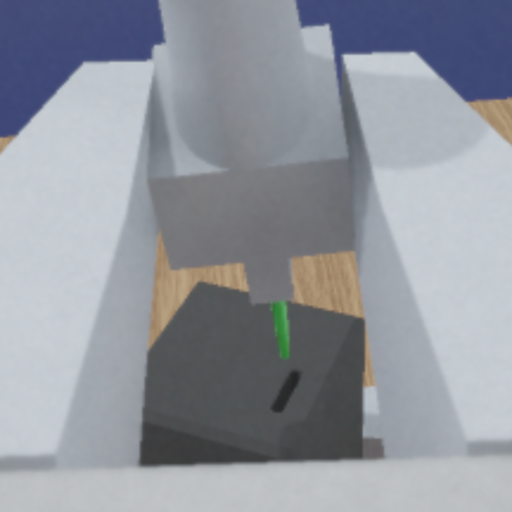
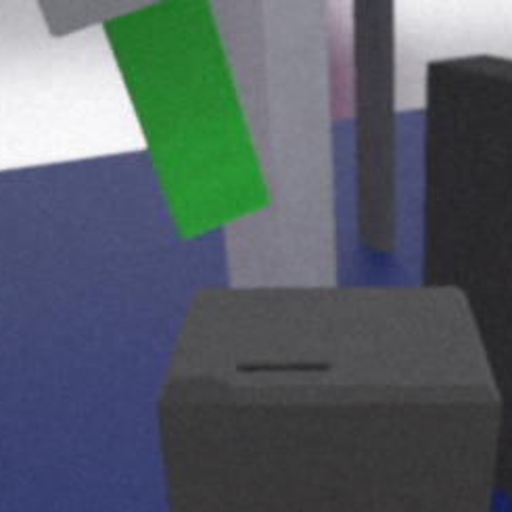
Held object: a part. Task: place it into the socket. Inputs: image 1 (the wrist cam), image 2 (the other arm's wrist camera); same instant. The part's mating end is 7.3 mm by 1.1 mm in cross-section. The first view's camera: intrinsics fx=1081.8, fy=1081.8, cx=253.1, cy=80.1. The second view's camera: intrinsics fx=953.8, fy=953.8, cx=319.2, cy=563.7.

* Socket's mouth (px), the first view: (286, 389)
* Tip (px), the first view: (283, 333)
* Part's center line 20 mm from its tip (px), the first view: (263, 216)
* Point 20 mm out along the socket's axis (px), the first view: (284, 255)
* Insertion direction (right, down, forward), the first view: [0.03, 0.90, 0.44]
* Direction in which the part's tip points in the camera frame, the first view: [0.12, 0.75, 0.65]
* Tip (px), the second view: (225, 221)
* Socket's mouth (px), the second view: (282, 366)
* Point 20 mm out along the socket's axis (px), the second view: (273, 100)
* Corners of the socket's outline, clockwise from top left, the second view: (237, 362), (328, 362), (328, 369), (235, 370)
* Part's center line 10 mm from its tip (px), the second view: (177, 77)
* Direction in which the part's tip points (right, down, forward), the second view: [0.27, 0.78, 0.56]
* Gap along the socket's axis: 12.0 mm
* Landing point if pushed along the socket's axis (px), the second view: (235, 372)
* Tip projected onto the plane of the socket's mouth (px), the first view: (285, 413)
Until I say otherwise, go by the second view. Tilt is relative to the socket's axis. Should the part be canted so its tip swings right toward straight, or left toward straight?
Left
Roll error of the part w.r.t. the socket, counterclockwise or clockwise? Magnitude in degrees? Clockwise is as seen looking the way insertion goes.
23° counterclockwise
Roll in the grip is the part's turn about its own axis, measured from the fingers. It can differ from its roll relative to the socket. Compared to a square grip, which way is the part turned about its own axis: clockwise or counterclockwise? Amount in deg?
1° counterclockwise
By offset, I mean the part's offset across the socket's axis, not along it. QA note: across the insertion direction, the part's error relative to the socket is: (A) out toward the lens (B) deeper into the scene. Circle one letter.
A
